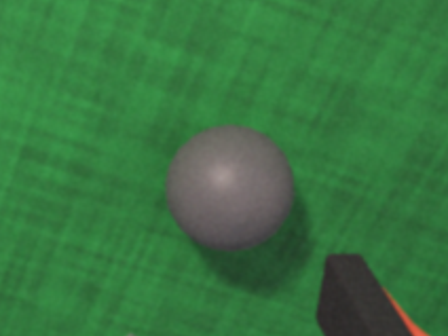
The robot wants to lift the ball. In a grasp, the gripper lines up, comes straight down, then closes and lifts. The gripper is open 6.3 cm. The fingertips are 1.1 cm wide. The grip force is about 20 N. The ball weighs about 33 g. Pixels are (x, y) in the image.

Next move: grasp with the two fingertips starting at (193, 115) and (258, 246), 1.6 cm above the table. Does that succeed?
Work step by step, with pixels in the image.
Way in: clear.
The fingers overlap it by 3.2 cm from their tips.
Width at the pads: 4.6 cm
Once gripped, the pads press on it head-on.
Weight: about 33 g
Center of mass: (228, 188), 0.0 cm horizontally from the middle of where it's gripped
The pads can hold that.
Answer: Yes.
